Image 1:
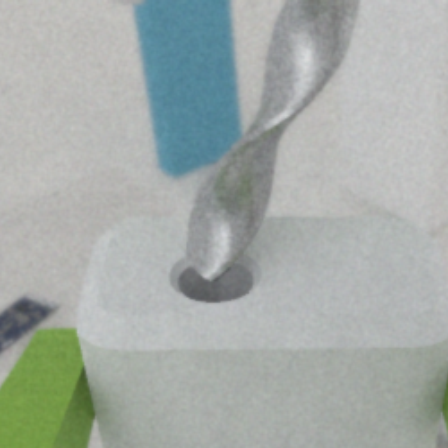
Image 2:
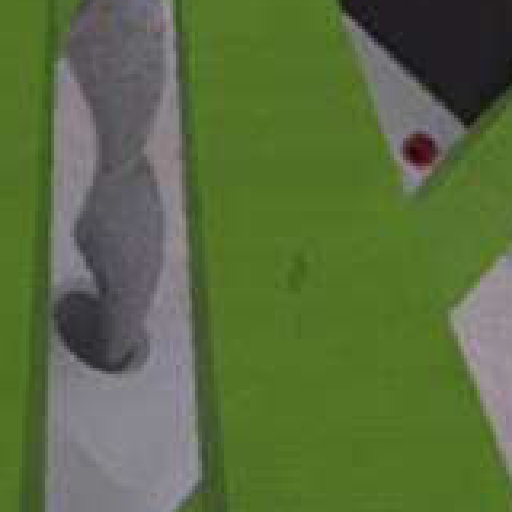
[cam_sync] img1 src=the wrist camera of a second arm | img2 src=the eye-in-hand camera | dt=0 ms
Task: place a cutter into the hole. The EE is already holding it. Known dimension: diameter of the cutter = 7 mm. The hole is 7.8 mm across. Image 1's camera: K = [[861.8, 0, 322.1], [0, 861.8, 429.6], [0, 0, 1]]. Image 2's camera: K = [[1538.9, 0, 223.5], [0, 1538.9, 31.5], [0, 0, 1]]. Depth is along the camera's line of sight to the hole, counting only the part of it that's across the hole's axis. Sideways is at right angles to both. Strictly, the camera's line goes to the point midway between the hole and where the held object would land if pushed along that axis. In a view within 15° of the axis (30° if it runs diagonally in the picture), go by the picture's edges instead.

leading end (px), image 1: (201, 266)
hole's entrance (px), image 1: (215, 274)
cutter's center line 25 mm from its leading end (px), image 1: (317, 24)
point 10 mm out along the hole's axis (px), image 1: (209, 186)
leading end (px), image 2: (120, 328)
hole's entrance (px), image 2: (100, 325)
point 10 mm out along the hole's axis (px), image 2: (170, 249)
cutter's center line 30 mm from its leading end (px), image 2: (115, 24)
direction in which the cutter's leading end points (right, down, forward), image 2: [-0.03, 0.80, 0.61]
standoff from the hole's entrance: 1 mm
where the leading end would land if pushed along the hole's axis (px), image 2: (113, 336)
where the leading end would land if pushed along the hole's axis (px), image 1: (202, 275)

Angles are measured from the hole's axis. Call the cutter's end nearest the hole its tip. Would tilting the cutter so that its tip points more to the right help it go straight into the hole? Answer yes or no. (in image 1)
yes

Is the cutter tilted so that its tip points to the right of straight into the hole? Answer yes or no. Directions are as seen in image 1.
no

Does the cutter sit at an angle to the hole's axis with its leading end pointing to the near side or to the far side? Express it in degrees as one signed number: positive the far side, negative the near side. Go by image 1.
-17.0

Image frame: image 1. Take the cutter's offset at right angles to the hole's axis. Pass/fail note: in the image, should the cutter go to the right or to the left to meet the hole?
To the right

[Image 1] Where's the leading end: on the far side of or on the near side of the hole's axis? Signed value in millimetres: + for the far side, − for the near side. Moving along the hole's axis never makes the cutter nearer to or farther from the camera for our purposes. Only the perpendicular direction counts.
0

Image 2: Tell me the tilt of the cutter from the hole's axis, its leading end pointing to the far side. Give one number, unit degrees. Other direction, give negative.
18.2

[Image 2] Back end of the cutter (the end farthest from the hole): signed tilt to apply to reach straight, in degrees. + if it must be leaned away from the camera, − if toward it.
18.2°
